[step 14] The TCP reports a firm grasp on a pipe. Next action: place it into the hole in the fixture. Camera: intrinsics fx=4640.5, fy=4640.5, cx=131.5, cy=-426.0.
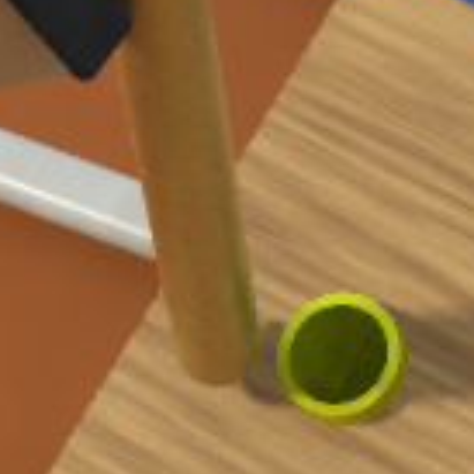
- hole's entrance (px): [338, 354]
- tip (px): [218, 344]
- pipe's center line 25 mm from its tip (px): [203, 263]
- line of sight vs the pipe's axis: 19.5°
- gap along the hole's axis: 3.6 mm
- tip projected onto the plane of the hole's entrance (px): [227, 354]
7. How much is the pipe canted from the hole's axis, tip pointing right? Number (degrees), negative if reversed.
-13.6
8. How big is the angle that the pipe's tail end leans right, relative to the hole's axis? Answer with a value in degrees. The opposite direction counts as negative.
+13.6
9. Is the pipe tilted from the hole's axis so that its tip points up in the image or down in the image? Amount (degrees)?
0.6° down
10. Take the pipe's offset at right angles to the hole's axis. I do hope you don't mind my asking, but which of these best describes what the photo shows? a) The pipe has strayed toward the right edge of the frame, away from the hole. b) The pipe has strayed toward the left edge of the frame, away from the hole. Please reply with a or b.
b
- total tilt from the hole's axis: 13.6°
